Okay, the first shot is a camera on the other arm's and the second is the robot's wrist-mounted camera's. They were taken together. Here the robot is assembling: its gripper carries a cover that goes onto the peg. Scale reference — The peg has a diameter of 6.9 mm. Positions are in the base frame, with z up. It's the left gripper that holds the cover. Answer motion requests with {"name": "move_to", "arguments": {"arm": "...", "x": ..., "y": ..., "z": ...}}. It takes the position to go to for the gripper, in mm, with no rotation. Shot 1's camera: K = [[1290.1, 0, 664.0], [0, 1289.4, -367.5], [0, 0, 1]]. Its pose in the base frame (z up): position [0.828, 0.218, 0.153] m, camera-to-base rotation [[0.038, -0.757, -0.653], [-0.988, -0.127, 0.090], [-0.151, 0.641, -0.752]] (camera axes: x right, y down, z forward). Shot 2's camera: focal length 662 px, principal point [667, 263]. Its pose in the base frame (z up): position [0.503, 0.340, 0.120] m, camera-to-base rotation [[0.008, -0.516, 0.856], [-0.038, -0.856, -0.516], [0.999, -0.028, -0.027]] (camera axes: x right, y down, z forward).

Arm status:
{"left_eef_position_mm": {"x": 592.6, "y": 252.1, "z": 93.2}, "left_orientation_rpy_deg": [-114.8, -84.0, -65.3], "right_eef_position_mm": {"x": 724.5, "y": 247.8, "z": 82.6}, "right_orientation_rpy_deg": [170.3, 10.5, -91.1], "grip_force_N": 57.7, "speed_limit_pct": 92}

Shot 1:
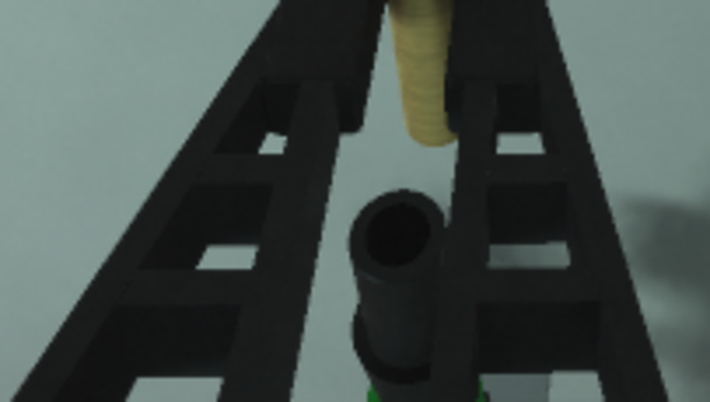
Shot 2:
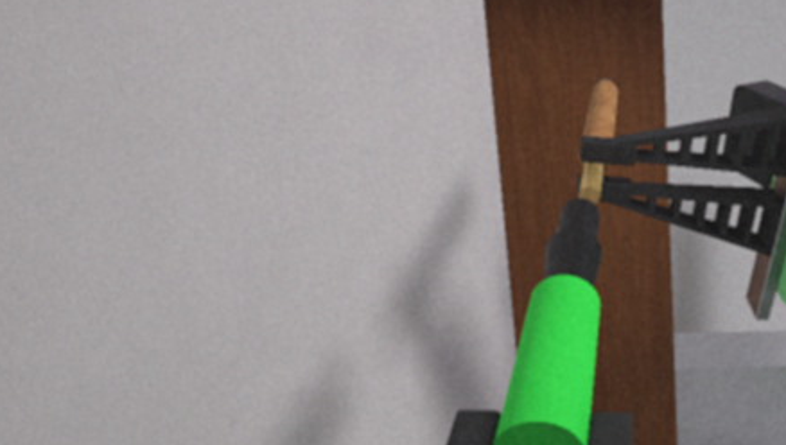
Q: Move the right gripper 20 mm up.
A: {"name": "move_to", "arguments": {"arm": "right", "x": 724.5, "y": 247.8, "z": 102.6}}
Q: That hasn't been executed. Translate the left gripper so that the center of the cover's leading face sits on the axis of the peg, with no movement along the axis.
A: {"name": "move_to", "arguments": {"arm": "left", "x": 592.6, "y": 245.4, "z": 93.3}}
